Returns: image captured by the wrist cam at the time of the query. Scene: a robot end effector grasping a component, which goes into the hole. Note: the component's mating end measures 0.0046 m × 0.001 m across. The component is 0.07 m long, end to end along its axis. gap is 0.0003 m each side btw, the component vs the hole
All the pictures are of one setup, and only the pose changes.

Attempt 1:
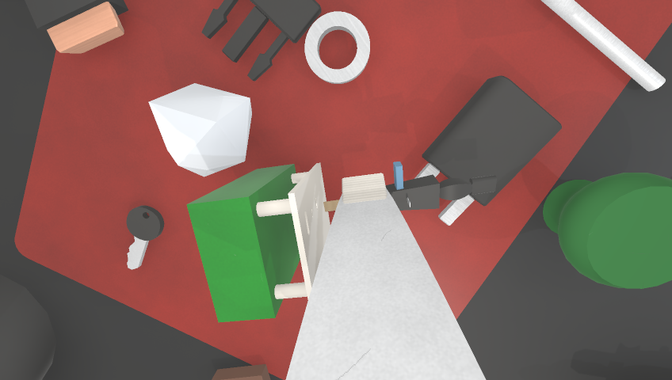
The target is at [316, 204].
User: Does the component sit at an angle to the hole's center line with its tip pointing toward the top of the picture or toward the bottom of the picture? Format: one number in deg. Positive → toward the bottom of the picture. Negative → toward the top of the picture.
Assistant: 1
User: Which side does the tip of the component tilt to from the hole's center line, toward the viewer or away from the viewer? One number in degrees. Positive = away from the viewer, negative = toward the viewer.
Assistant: -4
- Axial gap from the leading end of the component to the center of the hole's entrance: 4.0 mm

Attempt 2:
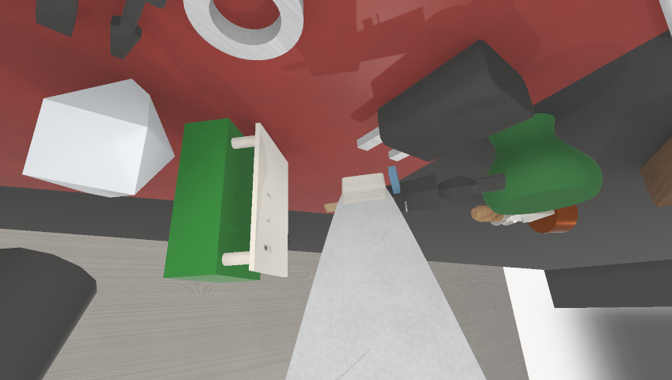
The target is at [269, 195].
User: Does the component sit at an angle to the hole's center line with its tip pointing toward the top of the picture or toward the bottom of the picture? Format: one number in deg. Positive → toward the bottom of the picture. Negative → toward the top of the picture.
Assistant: 4
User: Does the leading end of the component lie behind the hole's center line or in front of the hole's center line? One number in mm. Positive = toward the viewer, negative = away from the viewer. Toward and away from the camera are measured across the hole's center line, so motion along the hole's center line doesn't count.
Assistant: 2.5
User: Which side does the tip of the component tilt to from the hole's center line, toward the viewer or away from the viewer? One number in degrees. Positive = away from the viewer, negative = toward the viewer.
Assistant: 9
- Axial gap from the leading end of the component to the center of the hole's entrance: 25.3 mm
